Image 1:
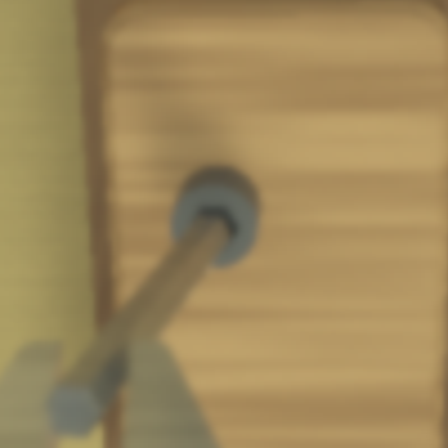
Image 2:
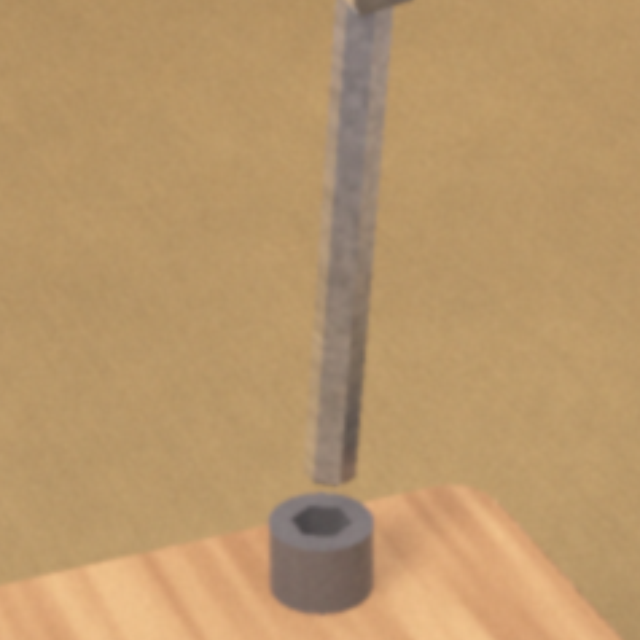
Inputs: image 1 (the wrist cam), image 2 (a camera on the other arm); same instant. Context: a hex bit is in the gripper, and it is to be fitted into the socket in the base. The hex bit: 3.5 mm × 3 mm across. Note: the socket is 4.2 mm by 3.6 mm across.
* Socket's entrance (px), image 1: (213, 227)
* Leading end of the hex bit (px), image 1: (209, 234)
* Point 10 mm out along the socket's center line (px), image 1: (203, 275)
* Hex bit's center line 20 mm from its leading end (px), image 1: (152, 307)
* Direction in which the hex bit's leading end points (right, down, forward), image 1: [0.19, -0.32, 0.93]
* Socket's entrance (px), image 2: (321, 521)
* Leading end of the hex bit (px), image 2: (329, 477)
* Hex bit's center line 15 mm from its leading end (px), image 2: (345, 259)
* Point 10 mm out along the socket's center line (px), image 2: (320, 390)
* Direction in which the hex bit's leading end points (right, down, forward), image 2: [-0.08, 0.89, 0.45]
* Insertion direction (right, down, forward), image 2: [-0.02, 0.82, 0.58]
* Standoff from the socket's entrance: 3.2 mm
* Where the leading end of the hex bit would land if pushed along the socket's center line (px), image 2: (329, 518)
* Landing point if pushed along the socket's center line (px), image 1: (212, 220)

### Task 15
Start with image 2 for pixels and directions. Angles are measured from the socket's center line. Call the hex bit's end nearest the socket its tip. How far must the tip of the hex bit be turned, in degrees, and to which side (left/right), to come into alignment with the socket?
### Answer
4 degrees, right

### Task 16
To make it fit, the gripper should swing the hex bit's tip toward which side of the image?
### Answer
Right

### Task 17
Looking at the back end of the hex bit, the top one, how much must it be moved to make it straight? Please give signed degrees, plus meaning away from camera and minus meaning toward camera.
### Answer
-8°

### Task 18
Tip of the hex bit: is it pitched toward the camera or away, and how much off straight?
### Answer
Toward, 8°

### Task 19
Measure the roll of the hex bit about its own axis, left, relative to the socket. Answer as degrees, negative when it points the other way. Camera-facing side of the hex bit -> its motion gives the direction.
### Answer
2

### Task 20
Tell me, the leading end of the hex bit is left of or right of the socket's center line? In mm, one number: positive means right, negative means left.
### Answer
0.5

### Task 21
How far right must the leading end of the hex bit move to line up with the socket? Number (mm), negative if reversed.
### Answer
-0.5

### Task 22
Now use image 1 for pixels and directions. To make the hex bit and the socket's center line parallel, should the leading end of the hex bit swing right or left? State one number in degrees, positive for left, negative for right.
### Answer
7

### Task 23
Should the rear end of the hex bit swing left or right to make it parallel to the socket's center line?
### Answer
Right
